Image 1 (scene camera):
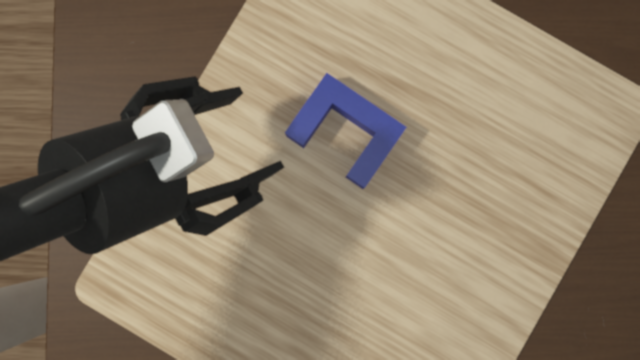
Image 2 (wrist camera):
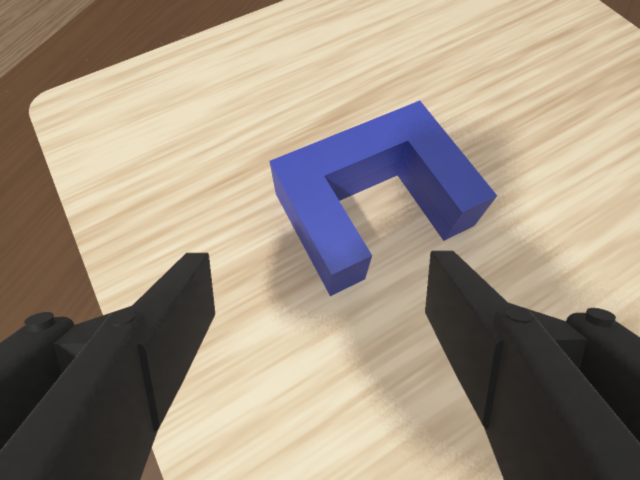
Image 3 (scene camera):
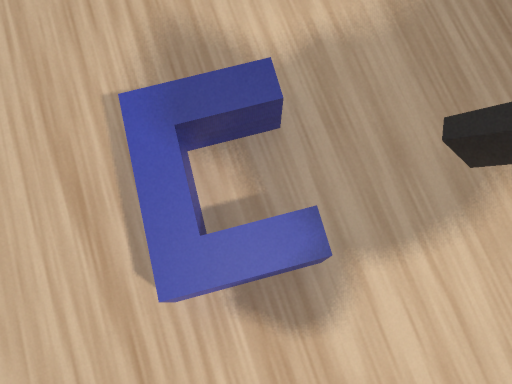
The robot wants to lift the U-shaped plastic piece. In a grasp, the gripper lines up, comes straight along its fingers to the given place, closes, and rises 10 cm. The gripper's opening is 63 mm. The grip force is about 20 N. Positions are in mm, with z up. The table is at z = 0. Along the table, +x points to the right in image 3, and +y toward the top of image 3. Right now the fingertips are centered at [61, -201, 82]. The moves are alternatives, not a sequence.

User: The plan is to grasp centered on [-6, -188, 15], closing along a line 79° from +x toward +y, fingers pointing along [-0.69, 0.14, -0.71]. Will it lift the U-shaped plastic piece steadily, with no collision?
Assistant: Yes.

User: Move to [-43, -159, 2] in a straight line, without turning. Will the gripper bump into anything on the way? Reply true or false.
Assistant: true

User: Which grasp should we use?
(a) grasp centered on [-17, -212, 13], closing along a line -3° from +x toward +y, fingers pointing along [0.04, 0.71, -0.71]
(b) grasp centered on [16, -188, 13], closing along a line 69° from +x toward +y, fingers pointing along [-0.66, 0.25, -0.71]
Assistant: (b)

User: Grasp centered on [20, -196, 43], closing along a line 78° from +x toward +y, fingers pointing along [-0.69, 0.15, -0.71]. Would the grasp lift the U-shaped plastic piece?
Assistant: No

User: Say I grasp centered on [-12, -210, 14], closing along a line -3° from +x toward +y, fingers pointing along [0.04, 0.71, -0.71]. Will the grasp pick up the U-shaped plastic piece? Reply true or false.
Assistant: false

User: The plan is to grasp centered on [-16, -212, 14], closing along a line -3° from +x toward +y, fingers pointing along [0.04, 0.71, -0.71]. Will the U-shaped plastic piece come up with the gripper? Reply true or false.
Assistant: false

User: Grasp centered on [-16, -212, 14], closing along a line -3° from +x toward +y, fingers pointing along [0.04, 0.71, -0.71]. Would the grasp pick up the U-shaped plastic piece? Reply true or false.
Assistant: false

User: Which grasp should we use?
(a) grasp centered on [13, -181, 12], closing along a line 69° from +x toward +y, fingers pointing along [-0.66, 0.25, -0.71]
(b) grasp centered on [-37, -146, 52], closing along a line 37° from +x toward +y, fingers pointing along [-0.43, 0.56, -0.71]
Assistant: (a)

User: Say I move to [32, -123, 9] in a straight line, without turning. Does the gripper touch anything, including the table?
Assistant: Yes.

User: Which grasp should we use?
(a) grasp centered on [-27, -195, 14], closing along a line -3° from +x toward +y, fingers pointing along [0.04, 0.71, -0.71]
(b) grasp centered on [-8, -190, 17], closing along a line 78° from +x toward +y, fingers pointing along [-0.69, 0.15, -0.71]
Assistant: (b)

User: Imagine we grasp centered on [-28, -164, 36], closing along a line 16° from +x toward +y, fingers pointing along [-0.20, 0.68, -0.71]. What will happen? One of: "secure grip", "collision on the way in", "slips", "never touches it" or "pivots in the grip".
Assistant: secure grip

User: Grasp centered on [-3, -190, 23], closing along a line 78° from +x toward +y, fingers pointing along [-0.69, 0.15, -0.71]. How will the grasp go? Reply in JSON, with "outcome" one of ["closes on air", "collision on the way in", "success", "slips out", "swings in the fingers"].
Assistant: {"outcome": "success"}

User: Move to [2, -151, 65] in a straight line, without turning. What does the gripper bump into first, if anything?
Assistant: Nothing
